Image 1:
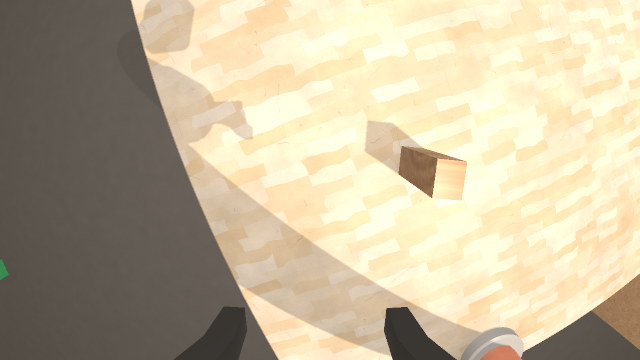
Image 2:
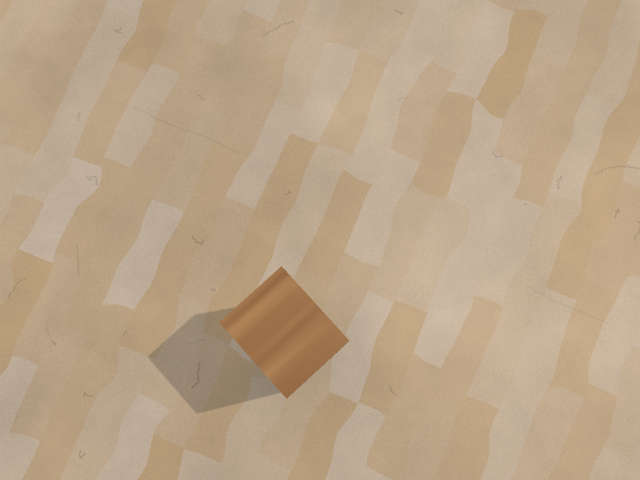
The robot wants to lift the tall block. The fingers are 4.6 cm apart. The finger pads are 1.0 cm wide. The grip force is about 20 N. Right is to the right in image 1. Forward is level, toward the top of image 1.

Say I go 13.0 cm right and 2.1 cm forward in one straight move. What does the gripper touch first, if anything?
Nothing
